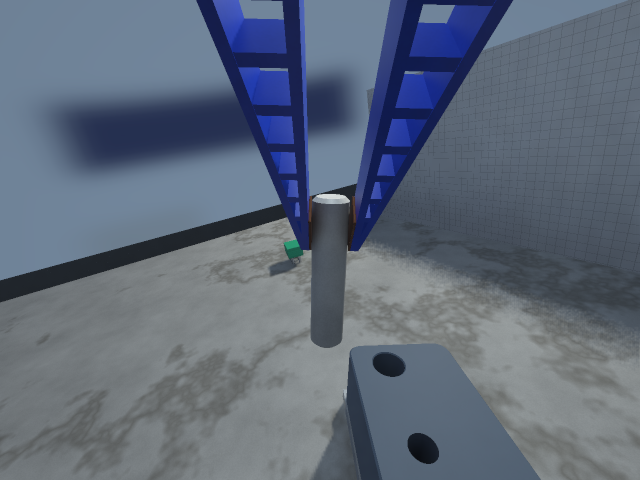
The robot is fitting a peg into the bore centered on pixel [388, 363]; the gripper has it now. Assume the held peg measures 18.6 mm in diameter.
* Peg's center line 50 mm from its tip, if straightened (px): [329, 261]
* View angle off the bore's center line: 48°
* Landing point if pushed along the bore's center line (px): [325, 373]
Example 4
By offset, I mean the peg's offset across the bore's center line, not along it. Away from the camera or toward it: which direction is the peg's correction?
Away from the camera.
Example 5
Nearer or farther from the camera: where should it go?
farther
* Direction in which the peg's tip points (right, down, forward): [-0.02, 0.95, 0.32]
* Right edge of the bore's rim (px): [404, 366]
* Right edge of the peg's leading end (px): [338, 341]
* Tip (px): [326, 339]
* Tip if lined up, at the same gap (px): [392, 330]
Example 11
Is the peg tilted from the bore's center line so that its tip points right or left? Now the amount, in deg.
0°
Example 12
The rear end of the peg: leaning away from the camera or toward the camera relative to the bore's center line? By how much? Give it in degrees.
Away, 1°
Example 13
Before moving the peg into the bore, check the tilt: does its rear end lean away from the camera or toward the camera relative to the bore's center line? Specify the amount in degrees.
Away, 1°
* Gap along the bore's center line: 26 mm
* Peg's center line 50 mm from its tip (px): [329, 260]
